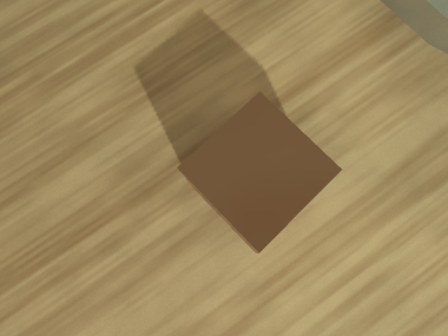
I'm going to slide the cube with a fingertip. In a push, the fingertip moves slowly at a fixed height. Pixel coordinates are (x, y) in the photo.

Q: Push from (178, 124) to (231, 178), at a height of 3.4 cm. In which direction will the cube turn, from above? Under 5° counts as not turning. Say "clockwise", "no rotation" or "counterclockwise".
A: counterclockwise
